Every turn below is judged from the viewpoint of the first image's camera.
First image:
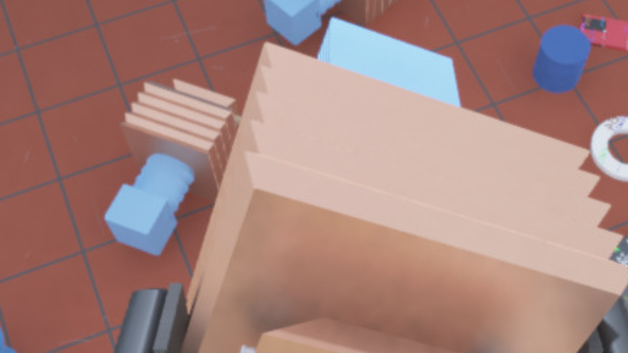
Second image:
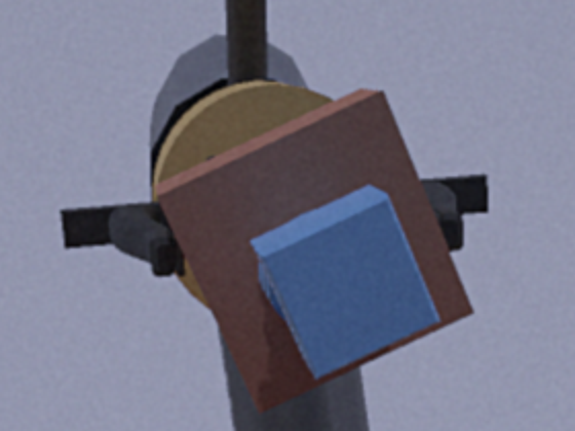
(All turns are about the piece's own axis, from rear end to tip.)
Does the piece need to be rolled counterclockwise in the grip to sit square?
yes
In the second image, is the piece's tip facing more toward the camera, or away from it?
toward
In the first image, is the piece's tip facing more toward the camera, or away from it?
away
